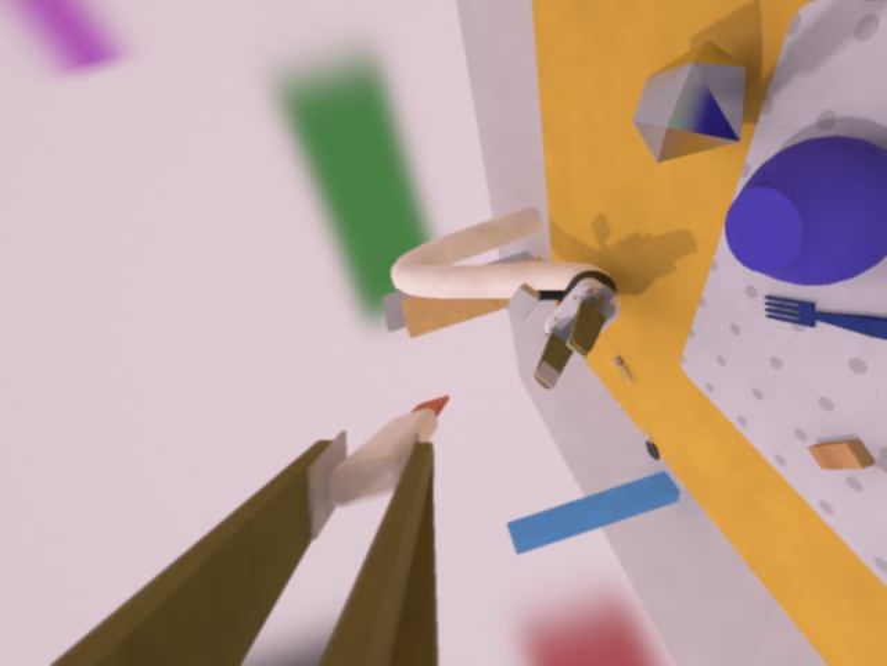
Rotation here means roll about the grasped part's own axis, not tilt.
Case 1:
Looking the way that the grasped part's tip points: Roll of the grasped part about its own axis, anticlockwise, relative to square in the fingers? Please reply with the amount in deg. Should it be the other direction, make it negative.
17.8
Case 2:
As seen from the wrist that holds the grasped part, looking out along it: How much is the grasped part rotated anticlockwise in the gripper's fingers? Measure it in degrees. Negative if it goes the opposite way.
17.8
